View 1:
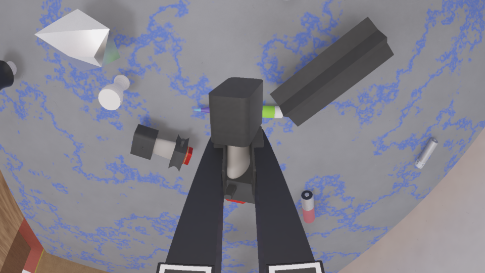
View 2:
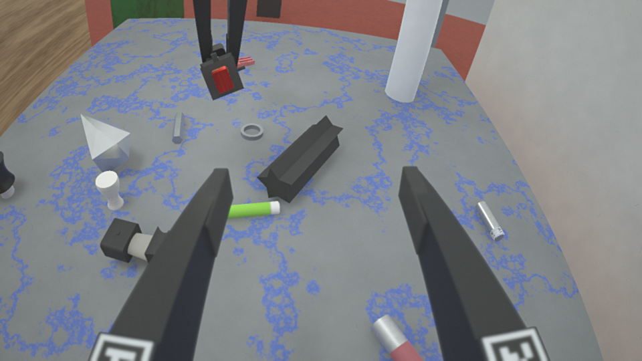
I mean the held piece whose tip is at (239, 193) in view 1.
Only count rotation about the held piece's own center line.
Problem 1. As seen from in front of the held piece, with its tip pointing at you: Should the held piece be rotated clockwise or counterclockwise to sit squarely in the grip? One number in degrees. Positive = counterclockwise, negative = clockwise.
-18
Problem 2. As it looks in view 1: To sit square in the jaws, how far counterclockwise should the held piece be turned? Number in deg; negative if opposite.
18
